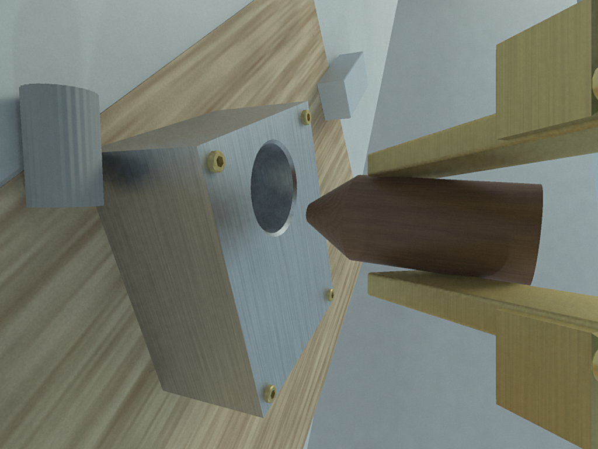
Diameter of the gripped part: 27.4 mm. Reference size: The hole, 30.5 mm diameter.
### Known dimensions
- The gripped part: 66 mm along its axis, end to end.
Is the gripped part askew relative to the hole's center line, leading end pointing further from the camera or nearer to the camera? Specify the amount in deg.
0°
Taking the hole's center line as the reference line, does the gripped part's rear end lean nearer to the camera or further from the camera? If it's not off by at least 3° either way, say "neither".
neither
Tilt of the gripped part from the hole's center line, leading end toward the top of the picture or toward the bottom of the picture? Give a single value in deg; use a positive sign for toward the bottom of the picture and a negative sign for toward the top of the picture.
-4
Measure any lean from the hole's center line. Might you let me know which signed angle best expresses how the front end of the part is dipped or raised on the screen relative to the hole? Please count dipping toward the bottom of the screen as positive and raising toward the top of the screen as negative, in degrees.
-4°
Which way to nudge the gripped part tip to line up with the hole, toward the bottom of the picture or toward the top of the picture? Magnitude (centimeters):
up, 0.82 cm
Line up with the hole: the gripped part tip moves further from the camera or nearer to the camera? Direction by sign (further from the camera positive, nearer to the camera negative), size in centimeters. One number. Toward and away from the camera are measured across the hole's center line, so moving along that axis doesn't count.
-0.31
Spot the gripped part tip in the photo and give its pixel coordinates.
[310, 213]
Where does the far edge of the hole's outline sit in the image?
[295, 189]
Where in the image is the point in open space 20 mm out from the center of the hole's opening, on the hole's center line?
[331, 188]
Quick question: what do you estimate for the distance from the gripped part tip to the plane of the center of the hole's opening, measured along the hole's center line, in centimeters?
1.12 cm
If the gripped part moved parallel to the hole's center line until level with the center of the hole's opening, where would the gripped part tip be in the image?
[280, 212]
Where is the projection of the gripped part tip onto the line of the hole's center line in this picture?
[306, 188]
